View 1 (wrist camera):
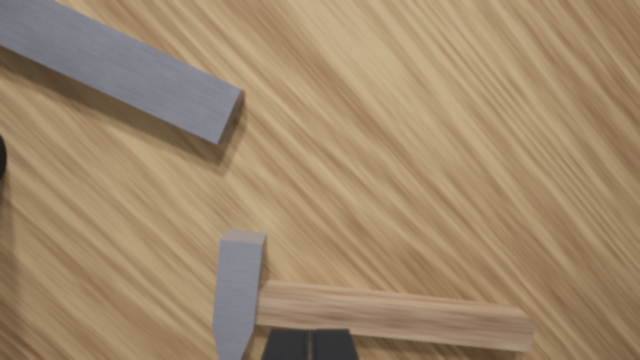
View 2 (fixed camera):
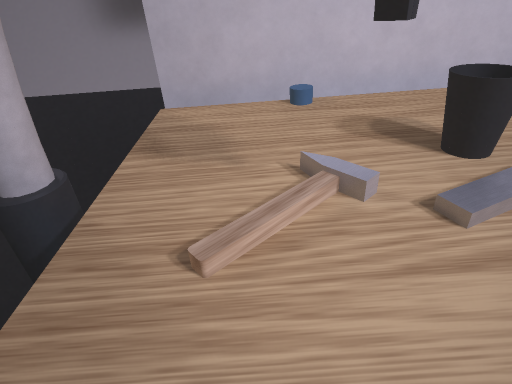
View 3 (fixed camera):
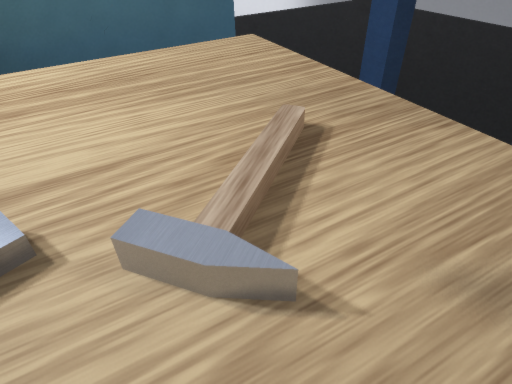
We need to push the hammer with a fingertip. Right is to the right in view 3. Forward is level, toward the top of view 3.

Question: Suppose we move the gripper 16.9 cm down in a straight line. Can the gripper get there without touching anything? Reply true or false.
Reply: true
